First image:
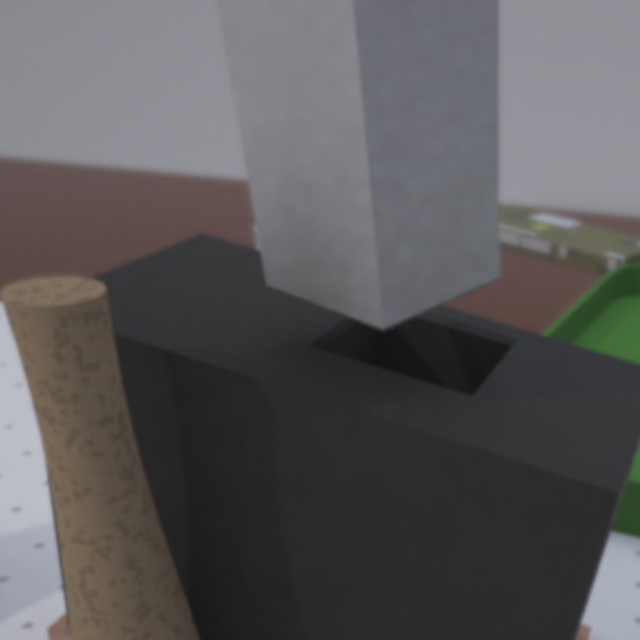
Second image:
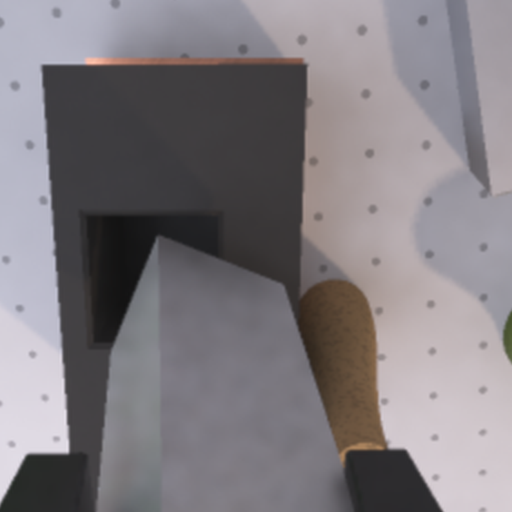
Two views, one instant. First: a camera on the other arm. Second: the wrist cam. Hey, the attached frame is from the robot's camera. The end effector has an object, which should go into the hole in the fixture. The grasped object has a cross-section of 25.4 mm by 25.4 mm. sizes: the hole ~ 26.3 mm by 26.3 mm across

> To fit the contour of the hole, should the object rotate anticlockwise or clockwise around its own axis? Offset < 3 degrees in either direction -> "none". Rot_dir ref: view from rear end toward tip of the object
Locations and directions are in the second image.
anticlockwise

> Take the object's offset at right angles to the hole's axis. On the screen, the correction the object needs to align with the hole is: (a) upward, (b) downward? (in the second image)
(a) upward

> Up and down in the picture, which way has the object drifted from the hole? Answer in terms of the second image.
Down

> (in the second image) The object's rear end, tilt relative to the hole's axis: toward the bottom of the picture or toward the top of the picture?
down

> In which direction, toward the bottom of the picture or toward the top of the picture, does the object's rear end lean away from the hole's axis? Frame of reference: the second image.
down

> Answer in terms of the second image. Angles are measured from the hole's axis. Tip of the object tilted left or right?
Left

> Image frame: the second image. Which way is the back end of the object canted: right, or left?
It's canted right.

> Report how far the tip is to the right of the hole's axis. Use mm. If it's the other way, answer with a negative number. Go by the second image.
+9
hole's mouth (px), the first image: (421,342)
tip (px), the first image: (384,286)
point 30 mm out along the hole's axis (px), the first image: (448,154)
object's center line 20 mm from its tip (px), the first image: (372,147)
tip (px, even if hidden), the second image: (195,316)
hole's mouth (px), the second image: (153,282)
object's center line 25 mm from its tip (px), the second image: (201,376)
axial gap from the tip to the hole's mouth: 11 mm
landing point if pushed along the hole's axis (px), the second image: (198,303)
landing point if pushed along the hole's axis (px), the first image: (377,352)
